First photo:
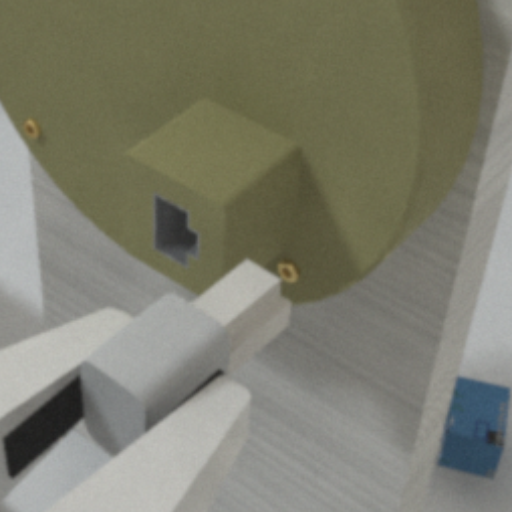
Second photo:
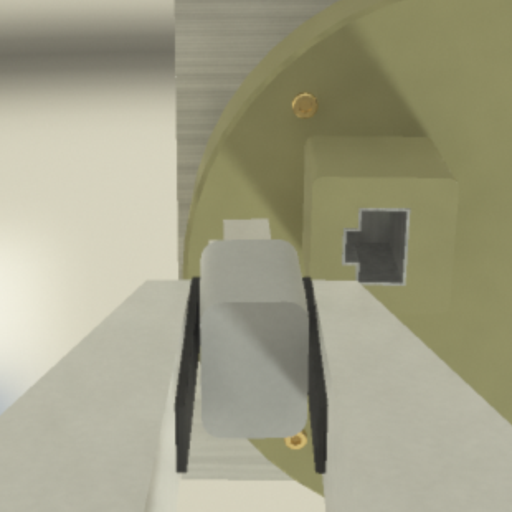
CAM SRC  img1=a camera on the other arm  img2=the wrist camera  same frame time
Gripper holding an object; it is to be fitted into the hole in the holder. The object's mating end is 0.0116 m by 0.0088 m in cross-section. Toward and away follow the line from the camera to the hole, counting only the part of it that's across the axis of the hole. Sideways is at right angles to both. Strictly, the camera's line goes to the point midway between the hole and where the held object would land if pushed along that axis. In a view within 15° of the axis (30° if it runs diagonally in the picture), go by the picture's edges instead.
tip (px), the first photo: (262, 295)
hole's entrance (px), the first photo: (171, 230)
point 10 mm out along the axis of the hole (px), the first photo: (130, 262)
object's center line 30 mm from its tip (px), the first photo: (128, 406)
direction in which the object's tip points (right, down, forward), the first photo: [0.70, -0.50, 0.51]
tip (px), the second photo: (245, 254)
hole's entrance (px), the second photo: (382, 247)
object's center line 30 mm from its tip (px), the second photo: (253, 358)
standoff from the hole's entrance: 2.5 mm
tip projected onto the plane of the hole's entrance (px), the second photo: (245, 248)
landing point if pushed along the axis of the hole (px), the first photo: (272, 286)

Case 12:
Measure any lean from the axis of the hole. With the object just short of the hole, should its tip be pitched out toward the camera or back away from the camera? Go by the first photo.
Back away from the camera

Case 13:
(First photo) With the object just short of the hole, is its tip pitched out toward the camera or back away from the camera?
Out toward the camera

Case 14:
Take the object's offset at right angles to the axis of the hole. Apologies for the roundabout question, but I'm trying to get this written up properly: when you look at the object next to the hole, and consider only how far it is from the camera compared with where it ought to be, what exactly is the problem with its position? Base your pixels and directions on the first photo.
It's too close to the camera

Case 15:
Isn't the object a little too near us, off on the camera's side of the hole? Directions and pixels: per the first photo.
Yes

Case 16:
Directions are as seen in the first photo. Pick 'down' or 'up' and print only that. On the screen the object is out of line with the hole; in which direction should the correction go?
up

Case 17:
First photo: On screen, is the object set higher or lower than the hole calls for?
lower

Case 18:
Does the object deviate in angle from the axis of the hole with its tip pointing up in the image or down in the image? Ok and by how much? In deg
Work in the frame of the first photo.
down, 2°

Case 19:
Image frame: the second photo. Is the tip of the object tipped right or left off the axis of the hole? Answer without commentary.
left
